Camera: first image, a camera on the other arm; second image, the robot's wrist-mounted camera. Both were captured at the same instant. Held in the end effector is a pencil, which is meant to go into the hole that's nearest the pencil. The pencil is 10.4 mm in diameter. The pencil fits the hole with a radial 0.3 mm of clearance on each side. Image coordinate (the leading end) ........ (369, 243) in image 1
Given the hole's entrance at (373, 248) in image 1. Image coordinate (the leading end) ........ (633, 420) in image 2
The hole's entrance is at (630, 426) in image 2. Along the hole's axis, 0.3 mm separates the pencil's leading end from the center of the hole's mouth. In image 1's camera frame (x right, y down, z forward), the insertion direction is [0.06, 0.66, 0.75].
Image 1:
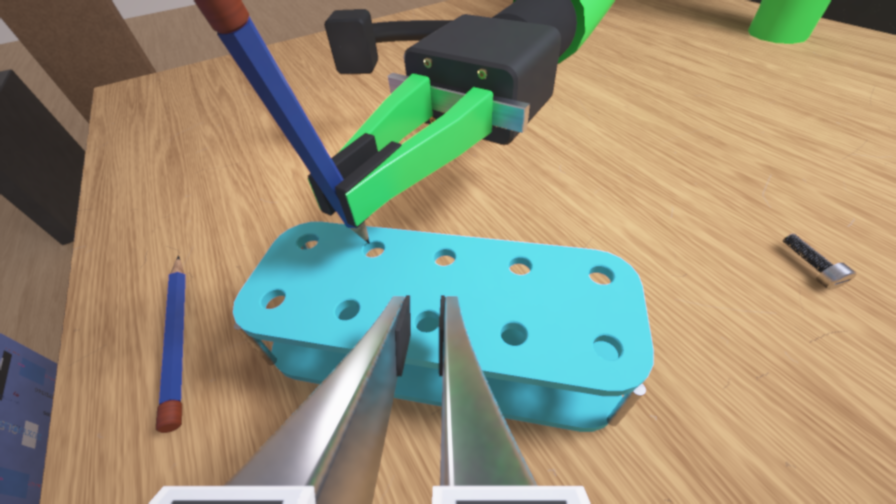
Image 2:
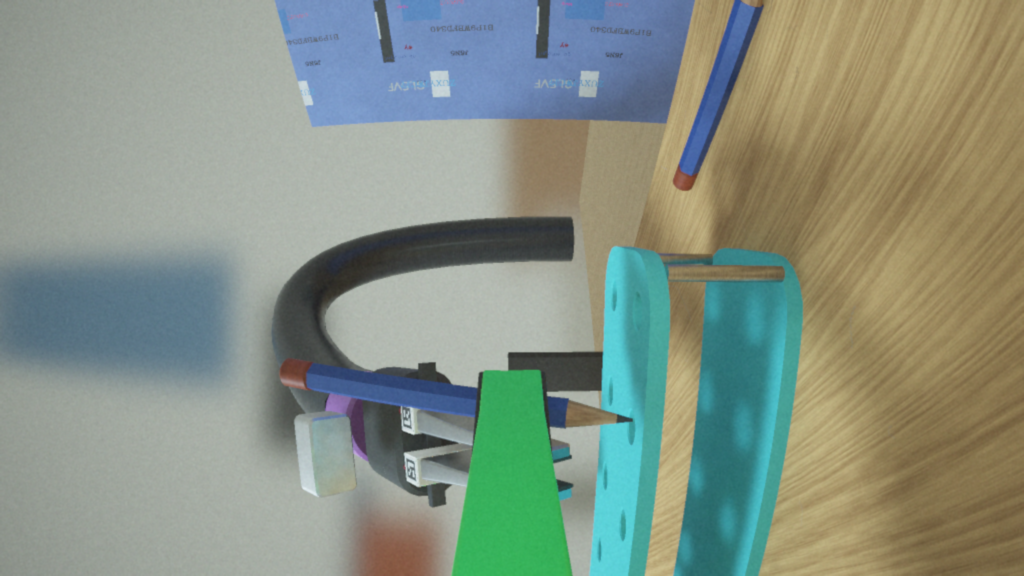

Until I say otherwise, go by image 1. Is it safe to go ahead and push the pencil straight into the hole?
No. Tilt the pencil's tail end 9° right and 8° to the far side, pivoting on its leading end. Move the pencil 1.3 mm right and 4.4 mm to the near side. Then slide it straight in.
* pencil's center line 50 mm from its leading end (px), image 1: (328, 177)
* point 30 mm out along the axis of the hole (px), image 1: (359, 203)
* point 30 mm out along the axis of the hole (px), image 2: (536, 428)
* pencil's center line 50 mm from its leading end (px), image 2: (475, 402)
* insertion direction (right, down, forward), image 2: [1.00, 0.00, 0.00]
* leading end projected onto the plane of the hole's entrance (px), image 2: (633, 420)
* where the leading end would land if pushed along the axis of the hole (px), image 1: (369, 243)
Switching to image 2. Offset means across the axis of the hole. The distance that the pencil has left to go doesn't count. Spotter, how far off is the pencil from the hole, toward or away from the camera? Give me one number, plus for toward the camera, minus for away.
+4.2 mm
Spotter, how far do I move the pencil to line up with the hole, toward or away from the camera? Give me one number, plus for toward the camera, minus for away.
-4.2 mm
